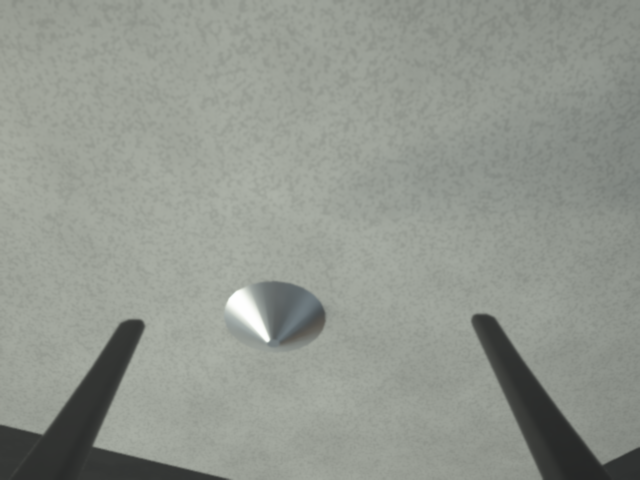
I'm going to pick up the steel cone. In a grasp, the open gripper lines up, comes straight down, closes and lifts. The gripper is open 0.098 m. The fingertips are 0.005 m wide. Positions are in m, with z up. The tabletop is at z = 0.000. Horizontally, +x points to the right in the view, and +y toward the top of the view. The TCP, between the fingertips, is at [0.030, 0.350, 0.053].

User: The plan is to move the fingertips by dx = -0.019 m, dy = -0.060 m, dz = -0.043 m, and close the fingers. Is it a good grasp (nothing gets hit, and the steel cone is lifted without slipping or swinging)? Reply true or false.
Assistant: false

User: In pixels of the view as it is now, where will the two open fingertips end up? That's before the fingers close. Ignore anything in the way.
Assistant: [168, 344] and [372, 340]
